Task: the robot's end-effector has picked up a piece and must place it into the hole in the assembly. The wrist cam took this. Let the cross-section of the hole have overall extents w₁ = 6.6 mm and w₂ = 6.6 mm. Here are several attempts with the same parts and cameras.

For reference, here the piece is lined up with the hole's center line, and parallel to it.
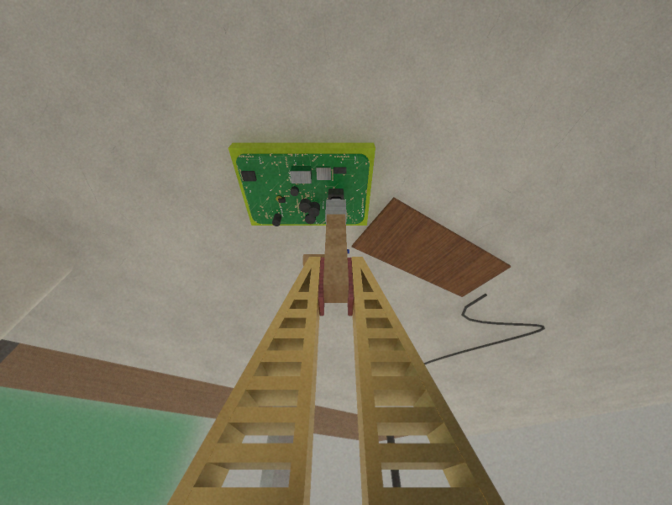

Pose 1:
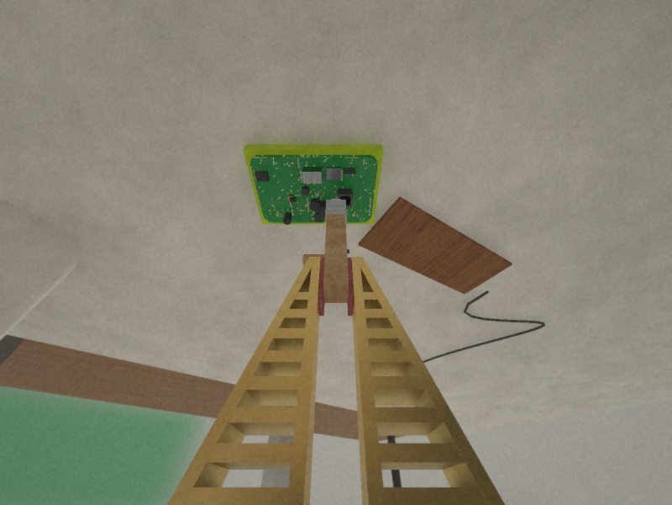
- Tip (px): (335, 202)
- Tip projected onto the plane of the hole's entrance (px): (335, 196)

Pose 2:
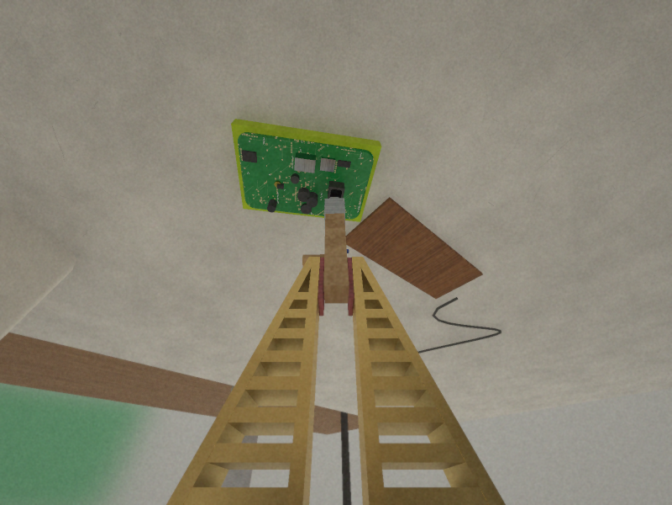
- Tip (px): (334, 201)
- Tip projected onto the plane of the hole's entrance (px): (334, 197)

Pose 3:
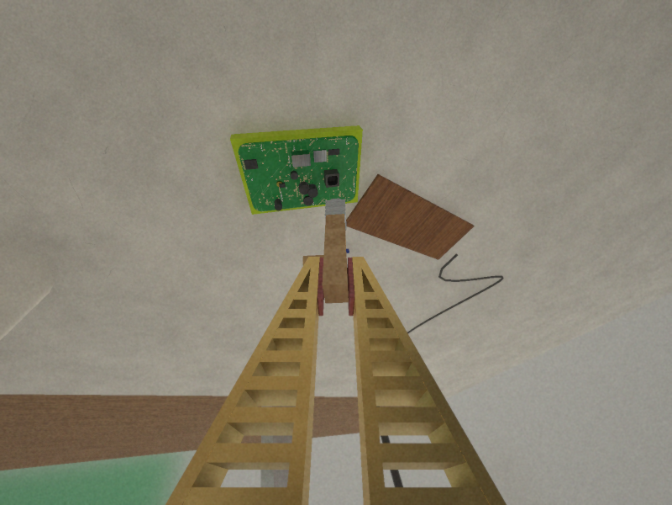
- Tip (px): (335, 202)
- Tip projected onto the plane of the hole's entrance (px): (327, 181)

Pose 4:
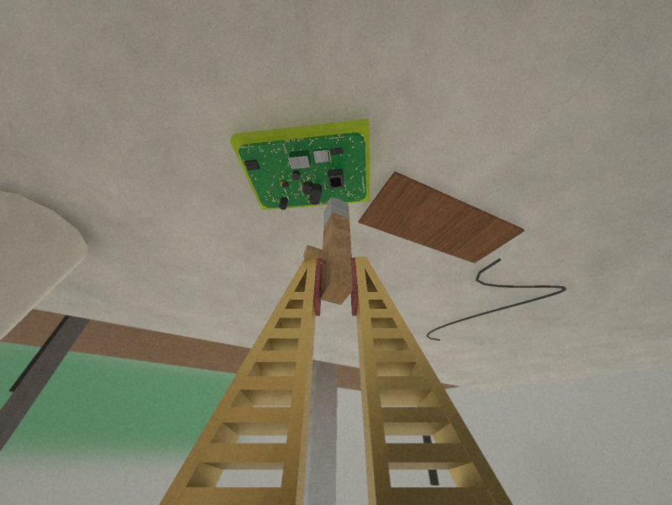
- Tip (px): (336, 202)
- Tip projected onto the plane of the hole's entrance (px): (336, 187)

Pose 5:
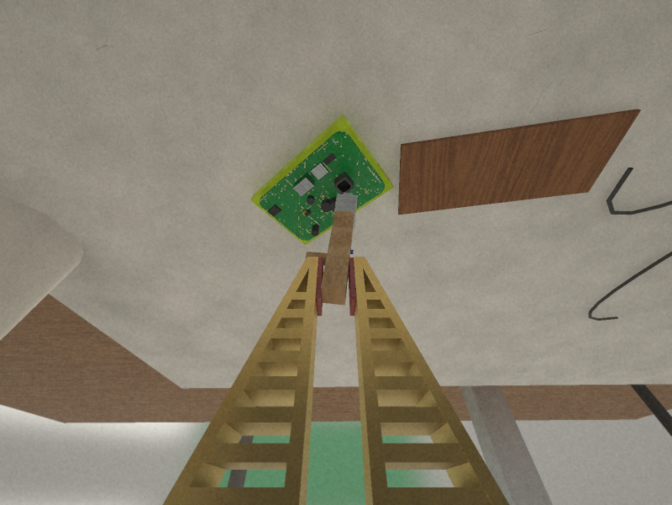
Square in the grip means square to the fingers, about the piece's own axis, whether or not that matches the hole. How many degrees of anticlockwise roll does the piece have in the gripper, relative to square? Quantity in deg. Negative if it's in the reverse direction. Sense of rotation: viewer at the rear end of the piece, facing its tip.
0
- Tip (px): (347, 196)
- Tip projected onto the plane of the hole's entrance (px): (347, 187)

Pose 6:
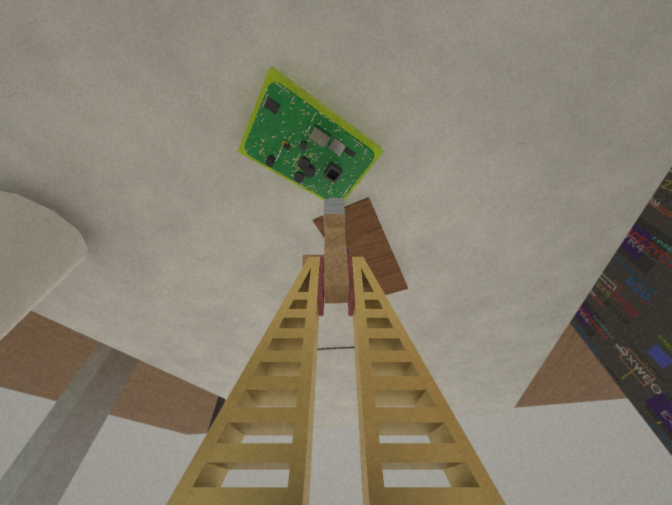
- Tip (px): (333, 201)
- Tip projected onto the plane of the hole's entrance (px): (333, 178)

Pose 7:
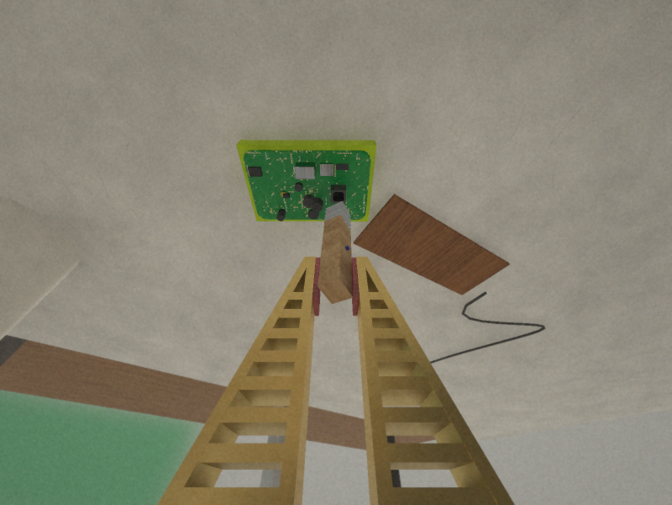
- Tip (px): (338, 207)
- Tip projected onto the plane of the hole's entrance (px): (338, 200)
